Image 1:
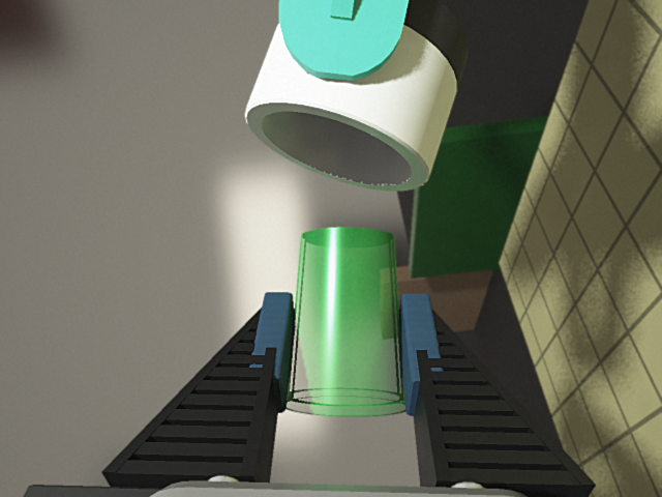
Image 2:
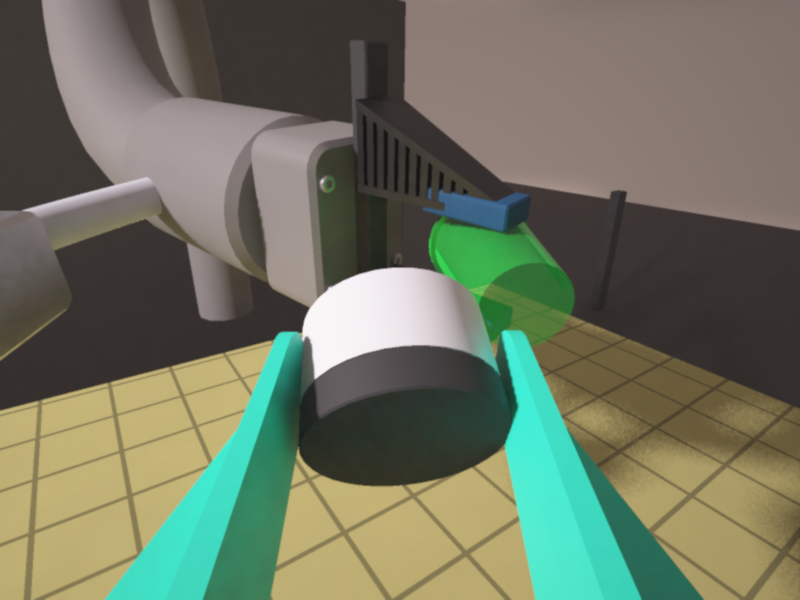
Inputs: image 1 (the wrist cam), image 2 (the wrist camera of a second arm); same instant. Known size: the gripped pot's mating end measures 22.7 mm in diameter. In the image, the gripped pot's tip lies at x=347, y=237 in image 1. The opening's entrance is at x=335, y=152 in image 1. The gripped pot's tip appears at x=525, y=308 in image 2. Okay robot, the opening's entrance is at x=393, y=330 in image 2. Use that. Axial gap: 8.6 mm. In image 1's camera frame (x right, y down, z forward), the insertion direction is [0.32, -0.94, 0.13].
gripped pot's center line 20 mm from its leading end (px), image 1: x=346, y=319
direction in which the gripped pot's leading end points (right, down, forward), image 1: [0.02, -0.99, 0.15]
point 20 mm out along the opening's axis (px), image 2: x=384, y=262
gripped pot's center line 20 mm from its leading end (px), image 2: x=498, y=270
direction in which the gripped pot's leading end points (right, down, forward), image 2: [0.12, 0.49, -0.86]
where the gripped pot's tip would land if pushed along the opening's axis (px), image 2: x=537, y=338
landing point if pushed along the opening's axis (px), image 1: x=358, y=204
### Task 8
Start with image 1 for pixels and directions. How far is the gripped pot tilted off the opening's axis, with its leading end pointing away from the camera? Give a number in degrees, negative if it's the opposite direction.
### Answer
1.9
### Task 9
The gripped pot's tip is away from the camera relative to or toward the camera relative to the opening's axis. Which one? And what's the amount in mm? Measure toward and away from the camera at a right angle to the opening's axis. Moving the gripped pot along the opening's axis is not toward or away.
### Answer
away, 30.7 mm
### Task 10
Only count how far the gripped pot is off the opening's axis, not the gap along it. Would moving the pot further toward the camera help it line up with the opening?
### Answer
Yes
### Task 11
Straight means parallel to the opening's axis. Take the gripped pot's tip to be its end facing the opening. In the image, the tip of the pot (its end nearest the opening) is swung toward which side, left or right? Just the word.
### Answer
left
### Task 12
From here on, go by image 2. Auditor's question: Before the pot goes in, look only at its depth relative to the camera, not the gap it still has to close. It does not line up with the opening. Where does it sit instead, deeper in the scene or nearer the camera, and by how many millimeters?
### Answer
Deeper in the scene, 14.8 mm
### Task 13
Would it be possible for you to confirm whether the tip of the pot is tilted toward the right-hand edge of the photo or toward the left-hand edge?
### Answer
It is tilted toward the right-hand edge.
